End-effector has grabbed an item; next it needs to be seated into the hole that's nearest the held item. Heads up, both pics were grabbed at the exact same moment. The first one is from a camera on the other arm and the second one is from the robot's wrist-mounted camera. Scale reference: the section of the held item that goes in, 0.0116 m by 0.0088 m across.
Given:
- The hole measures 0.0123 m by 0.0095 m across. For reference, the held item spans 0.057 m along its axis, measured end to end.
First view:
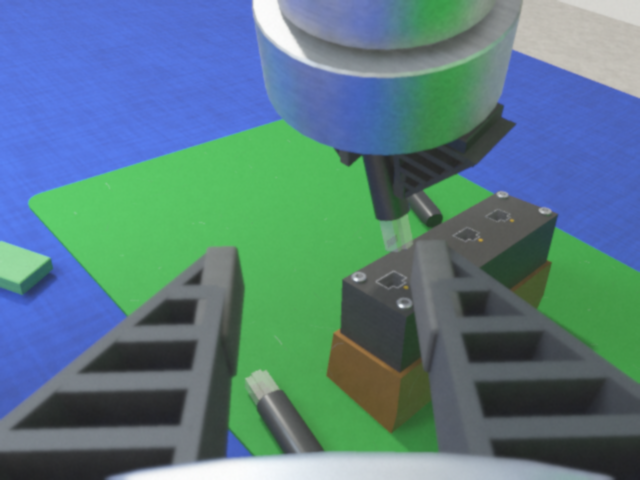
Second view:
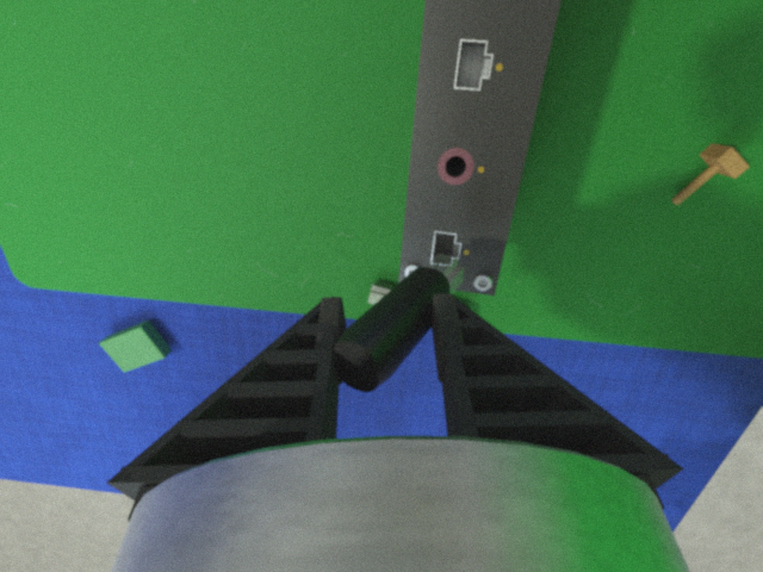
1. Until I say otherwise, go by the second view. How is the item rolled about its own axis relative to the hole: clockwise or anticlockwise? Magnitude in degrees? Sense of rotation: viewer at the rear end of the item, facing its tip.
6° anticlockwise
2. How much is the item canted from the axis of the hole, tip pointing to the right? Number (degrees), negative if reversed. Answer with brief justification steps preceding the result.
Tip at (447, 271)
50 mm back along its center line: (370, 351)
If it were straight, that would be at (433, 360)
The difference has a component of 64.6 px to the left
At about 4.35 px/mm, that's 64.6 / 4.35 = 14.9 mm
Its rear end leans asin(14.9 / 50) = 17° that way, so its tip points to the right
Answer: 17
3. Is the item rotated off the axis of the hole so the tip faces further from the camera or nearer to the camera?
Nearer
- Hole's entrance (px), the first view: (391, 279)
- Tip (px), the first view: (399, 246)
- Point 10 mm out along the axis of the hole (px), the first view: (392, 261)
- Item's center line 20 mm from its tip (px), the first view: (390, 203)
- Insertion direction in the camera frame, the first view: [-0.01, 0.85, 0.52]
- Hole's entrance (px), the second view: (443, 249)
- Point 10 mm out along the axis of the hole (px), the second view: (441, 258)
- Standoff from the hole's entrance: 19.6 mm
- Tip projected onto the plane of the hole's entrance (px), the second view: (451, 250)
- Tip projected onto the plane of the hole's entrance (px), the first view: (396, 282)
